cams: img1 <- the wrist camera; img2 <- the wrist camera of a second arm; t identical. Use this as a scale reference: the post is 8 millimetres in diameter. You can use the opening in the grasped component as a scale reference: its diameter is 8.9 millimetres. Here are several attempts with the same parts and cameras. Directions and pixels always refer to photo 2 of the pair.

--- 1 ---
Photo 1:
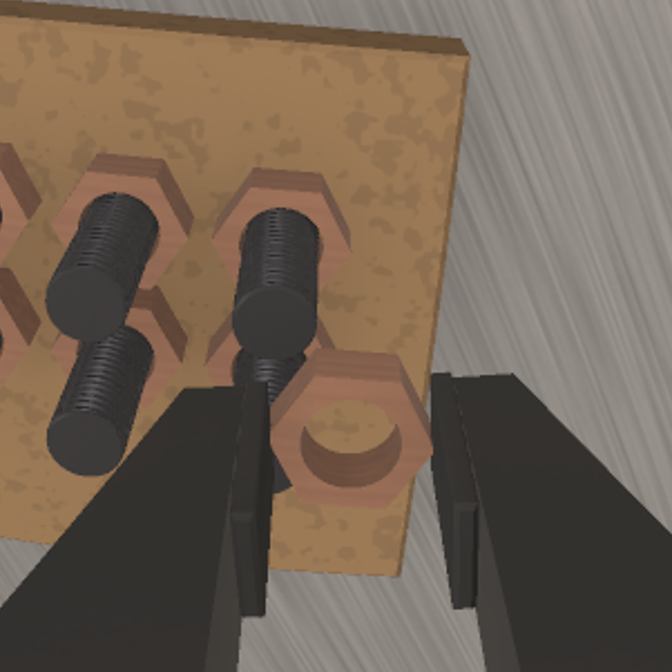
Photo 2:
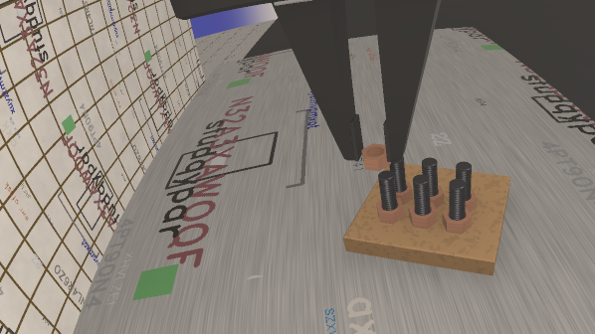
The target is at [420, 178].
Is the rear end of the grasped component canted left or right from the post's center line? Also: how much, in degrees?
Left, 1 deg

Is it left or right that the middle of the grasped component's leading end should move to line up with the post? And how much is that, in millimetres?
Right, 20.2 mm

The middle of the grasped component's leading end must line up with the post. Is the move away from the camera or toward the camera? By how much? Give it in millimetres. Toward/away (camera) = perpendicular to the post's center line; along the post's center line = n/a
Toward, 16.7 mm

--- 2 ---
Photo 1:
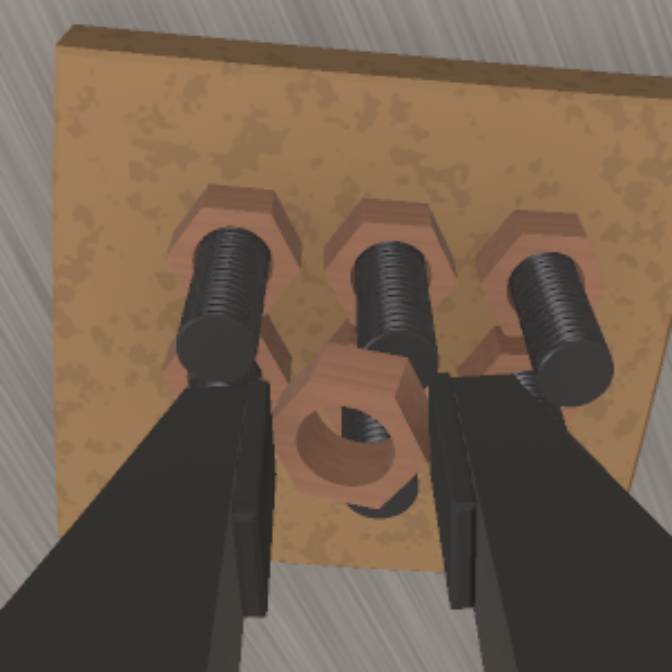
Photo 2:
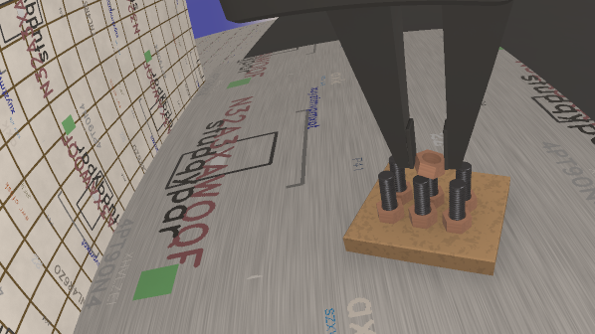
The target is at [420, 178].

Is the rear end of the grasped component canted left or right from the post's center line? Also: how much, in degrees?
Right, 13 deg

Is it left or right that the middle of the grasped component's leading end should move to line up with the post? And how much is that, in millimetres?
Left, 3.9 mm

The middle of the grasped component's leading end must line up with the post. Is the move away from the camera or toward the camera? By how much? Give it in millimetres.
Toward, 1.1 mm

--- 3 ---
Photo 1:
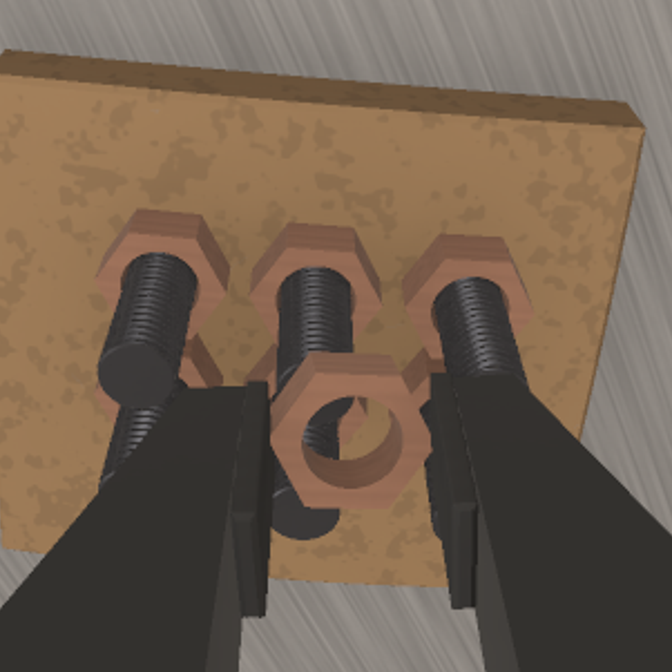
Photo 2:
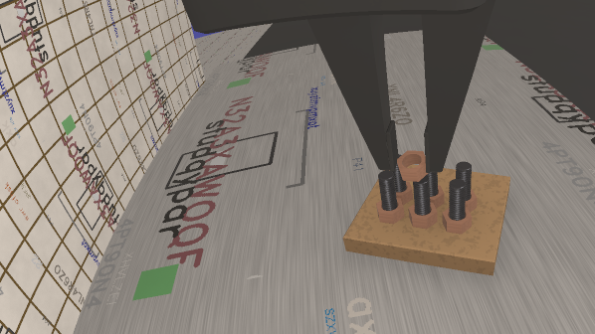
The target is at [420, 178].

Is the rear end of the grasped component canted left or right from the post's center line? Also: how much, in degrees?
Left, 8 deg

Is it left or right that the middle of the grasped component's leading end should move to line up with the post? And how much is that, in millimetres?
Right, 2.7 mm

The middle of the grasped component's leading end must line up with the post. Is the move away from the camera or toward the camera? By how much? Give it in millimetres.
Toward, 0.3 mm
